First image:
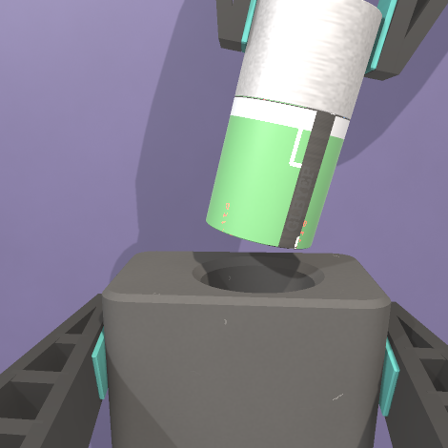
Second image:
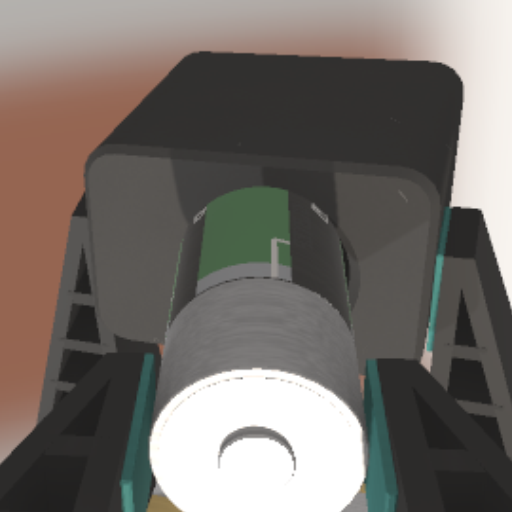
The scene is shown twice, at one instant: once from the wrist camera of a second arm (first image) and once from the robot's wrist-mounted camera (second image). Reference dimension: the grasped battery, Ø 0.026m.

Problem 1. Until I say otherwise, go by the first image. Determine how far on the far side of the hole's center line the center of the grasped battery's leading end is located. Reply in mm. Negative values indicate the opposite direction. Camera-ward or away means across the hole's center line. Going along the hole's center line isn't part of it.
7.0
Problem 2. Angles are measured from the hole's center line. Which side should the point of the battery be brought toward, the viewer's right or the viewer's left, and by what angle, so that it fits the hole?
The viewer's right, 12.9°
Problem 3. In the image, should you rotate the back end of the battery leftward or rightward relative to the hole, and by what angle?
Leftward, 12.9°
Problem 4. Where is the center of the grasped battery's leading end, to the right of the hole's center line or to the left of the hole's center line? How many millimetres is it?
0.2 mm left
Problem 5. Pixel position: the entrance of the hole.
[256, 272]
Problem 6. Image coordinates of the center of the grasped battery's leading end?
[257, 233]
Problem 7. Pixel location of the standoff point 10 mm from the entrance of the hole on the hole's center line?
[258, 230]
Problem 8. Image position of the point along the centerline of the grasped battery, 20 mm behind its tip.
[280, 149]
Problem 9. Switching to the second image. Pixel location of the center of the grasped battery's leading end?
[259, 259]
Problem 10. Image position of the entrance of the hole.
[269, 273]
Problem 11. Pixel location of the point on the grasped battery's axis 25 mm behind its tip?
[258, 343]
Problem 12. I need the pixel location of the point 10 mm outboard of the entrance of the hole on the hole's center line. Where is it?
[256, 302]
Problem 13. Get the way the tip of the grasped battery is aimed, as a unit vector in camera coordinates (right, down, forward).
[0.14, -0.51, 0.85]
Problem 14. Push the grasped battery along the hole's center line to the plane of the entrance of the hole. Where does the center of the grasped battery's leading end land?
[270, 237]
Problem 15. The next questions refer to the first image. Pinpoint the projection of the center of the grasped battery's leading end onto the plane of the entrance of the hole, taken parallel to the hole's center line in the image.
[256, 264]
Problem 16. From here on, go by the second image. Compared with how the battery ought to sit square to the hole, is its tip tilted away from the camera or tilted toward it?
Away from the camera
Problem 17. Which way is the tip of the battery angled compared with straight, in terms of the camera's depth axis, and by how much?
Away from the camera, 5.4°
